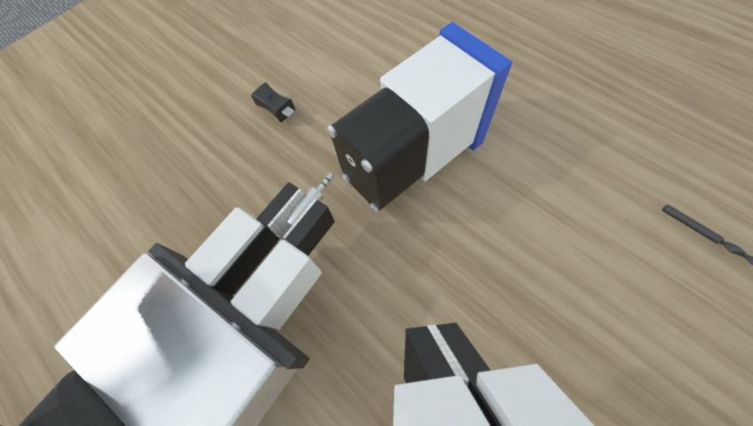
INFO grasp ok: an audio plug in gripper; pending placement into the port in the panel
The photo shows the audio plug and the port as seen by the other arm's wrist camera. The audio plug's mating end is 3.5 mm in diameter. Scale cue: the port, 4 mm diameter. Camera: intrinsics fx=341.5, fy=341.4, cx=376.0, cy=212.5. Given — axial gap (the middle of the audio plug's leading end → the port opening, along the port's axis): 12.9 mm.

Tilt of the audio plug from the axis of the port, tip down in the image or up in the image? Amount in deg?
up, 13°

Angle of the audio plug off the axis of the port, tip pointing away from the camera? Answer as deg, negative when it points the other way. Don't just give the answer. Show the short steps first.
If it were straight, the audio plug would be seen about 79° from end-on
It's seen about 72° from end-on
Its rear end leans 79 - 72 = 7° toward the camera, so its tip points away from the camera
=> 7

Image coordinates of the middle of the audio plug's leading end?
[332, 173]

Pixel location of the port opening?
[350, 160]

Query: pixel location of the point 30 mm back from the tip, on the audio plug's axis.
[298, 214]

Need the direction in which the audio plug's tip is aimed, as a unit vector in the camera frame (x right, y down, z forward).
[0.57, -0.77, 0.29]

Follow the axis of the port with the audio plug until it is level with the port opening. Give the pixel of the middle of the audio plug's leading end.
[350, 160]
